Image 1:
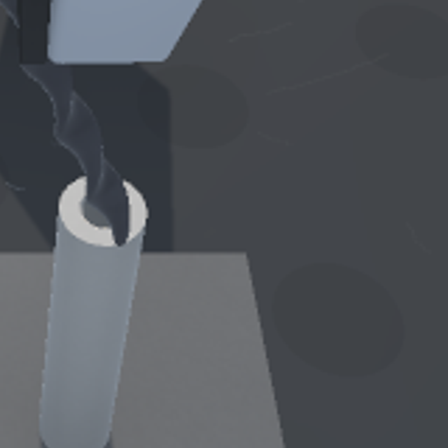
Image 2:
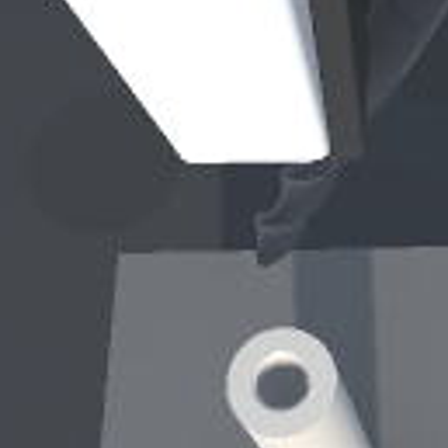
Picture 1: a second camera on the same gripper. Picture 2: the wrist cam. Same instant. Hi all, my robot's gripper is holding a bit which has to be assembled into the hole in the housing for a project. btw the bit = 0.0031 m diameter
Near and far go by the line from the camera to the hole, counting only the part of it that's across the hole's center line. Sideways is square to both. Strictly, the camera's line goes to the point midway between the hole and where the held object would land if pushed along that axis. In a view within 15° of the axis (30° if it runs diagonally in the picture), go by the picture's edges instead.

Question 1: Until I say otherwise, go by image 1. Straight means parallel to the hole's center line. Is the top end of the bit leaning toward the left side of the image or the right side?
Left side

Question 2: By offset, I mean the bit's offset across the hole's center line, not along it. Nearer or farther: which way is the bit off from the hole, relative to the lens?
Nearer

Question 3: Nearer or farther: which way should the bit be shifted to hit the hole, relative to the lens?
Farther

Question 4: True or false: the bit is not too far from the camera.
True

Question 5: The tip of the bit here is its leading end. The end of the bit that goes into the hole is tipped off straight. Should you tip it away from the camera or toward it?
toward

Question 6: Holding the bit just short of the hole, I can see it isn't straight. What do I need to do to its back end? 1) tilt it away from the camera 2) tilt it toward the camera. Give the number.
1

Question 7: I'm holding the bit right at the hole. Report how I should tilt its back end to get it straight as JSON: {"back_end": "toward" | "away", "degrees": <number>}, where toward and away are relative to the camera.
{"back_end": "away", "degrees": 6}

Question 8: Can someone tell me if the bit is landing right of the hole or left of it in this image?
It's landing right of it.
